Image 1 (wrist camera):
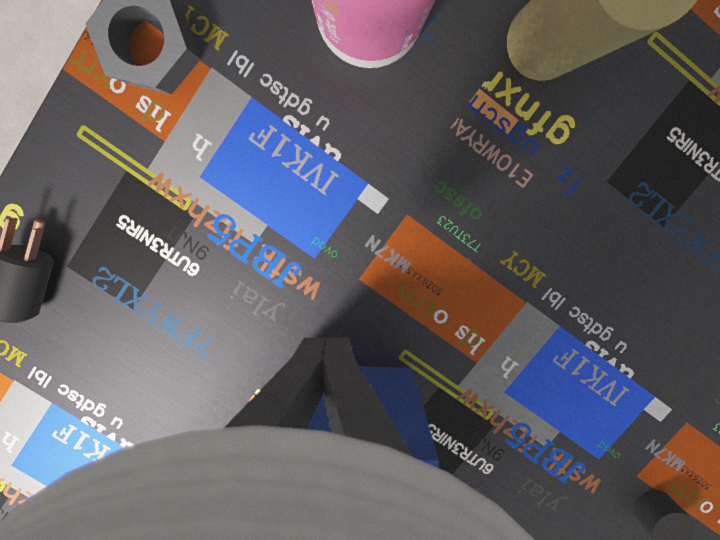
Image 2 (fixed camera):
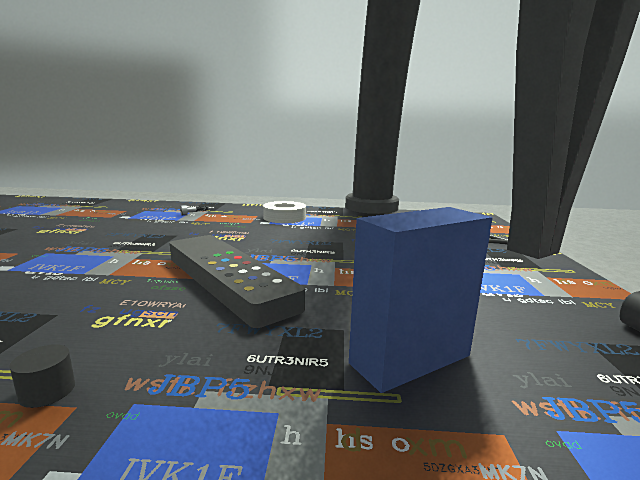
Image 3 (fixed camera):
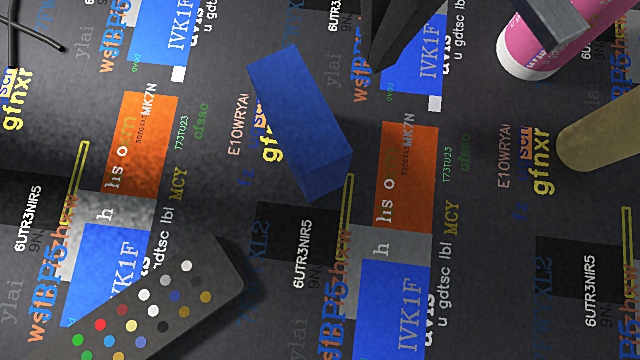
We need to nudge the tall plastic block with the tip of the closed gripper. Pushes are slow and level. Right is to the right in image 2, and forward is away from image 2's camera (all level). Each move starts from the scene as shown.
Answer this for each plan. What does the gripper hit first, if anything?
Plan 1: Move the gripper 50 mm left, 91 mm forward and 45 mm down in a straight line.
The tall plastic block
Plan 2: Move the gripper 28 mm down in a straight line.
Nothing
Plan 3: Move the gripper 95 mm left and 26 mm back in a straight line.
Nothing
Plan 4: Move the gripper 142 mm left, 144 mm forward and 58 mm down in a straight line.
The tall plastic block
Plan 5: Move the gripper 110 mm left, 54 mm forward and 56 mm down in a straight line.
The tall plastic block
